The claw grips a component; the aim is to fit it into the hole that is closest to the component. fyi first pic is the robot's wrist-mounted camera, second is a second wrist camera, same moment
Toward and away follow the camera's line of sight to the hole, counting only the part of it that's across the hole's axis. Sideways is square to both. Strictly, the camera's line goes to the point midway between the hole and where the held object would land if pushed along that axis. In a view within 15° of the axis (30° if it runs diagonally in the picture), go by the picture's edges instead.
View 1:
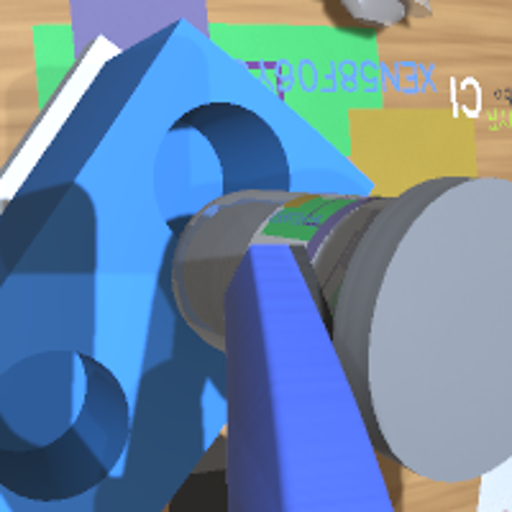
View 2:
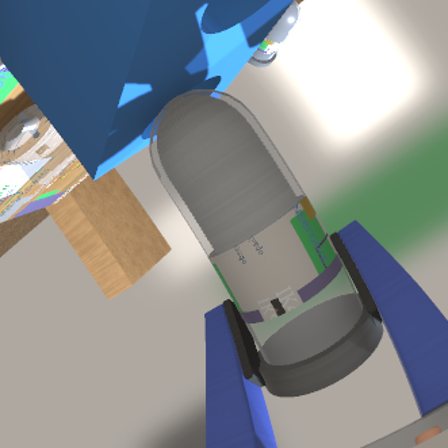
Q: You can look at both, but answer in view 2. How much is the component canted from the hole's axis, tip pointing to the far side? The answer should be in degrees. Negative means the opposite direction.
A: +1.5
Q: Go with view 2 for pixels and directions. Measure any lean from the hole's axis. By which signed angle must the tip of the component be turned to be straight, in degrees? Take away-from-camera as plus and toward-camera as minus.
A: -1.5°
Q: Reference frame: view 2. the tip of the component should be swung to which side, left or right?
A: left
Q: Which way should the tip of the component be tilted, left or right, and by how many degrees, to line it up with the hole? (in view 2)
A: Left, 1.9 degrees
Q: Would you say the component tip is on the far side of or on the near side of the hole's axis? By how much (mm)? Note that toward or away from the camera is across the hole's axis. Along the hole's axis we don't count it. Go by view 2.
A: 16 mm to the near side
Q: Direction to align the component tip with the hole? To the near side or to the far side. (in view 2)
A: Far side
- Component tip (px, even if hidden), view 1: x=217, y=264
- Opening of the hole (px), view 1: x=224, y=179
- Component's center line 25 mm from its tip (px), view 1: x=282, y=280
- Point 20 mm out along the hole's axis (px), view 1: x=272, y=177
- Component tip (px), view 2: x=173, y=101
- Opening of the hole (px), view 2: x=182, y=108
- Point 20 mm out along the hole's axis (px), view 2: x=225, y=165
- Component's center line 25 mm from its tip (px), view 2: x=232, y=185
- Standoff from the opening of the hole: 0 mm
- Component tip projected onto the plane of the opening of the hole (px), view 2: x=172, y=100
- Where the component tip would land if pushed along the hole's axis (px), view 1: x=216, y=264
